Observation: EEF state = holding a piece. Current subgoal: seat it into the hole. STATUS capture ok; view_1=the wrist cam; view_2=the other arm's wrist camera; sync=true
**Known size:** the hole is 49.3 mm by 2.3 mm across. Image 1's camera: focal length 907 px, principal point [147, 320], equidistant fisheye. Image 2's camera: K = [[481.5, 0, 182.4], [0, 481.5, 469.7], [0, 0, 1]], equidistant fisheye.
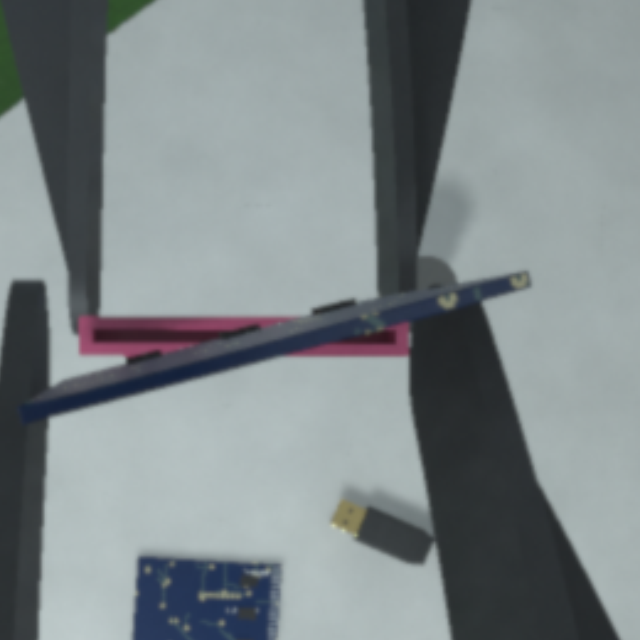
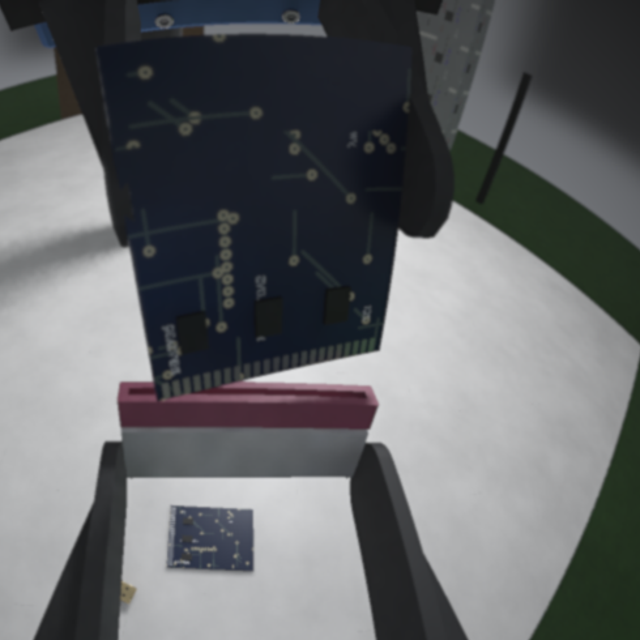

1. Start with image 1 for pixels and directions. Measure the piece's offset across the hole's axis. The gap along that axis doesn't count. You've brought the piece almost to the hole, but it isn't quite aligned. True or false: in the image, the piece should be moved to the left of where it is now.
False
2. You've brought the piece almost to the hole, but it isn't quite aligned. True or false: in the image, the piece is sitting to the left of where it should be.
True
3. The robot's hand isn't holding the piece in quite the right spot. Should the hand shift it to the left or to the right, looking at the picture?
It should shift it to the right.
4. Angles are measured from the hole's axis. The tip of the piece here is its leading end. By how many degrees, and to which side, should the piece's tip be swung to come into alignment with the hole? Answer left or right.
6 degrees, right
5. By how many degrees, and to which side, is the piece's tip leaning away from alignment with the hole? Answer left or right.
6 degrees, left
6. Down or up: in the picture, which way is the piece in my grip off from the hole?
down
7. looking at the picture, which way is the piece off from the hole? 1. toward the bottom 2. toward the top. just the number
1
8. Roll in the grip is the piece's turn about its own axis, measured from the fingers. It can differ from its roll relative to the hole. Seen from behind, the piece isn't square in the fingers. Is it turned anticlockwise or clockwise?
anticlockwise
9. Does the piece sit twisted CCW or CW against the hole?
It sits twisted 15° CCW.
